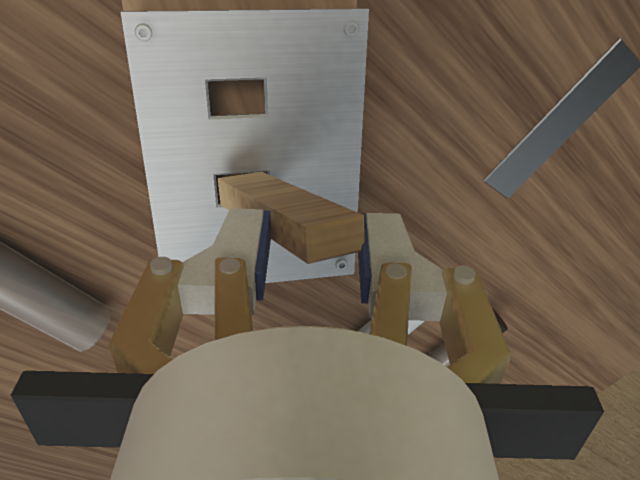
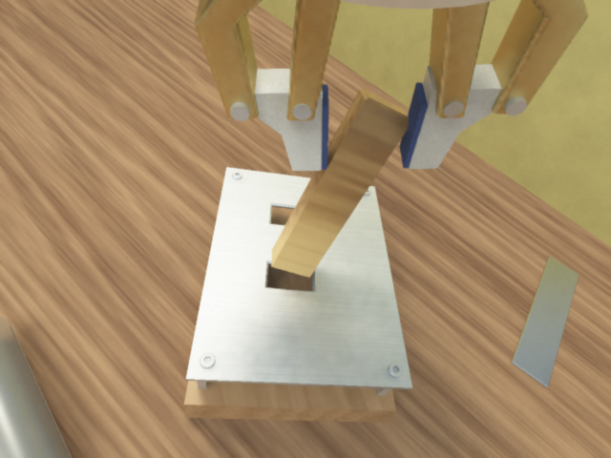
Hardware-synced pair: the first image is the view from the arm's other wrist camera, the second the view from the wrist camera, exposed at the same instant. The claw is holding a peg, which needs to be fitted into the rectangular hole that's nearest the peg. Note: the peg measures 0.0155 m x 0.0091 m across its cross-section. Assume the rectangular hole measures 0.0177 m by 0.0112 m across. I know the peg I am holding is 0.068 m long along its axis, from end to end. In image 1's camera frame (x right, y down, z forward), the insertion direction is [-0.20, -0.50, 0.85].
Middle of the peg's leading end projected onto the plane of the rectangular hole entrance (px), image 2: [288, 270]

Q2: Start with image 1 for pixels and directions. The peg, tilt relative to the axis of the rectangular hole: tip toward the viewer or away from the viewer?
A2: Away

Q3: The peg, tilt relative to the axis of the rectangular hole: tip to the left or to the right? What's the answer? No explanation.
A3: Left

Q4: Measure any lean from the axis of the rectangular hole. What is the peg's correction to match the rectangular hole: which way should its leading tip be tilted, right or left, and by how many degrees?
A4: Right, 17 degrees

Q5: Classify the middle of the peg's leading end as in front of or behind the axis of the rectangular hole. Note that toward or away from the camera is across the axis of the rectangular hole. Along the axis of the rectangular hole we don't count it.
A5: In front

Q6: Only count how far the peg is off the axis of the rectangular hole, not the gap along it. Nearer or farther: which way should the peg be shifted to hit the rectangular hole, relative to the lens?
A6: Farther
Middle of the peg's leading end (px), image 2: [289, 265]
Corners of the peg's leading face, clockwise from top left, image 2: [272, 254], [305, 263], [306, 276], [273, 267]
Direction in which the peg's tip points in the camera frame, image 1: [-0.46, -0.26, 0.85]
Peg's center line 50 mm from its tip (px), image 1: [304, 222]
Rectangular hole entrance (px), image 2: [290, 275]
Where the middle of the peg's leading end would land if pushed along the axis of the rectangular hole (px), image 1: [239, 183]
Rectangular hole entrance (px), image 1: [242, 189]
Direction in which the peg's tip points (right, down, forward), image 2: [-0.44, 0.73, 0.53]
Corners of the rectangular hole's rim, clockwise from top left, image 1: [215, 175], [267, 172], [268, 201], [218, 205]
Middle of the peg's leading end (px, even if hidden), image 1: [240, 187]
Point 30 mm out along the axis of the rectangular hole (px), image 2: [303, 225]
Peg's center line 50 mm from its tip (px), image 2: [355, 156]

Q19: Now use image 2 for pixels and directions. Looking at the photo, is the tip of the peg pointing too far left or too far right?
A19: It's pointing too far left.

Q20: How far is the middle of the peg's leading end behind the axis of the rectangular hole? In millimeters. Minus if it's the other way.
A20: +2

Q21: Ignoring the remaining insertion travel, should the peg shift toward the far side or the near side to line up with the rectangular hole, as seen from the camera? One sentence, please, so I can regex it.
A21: It should shift toward the near side.
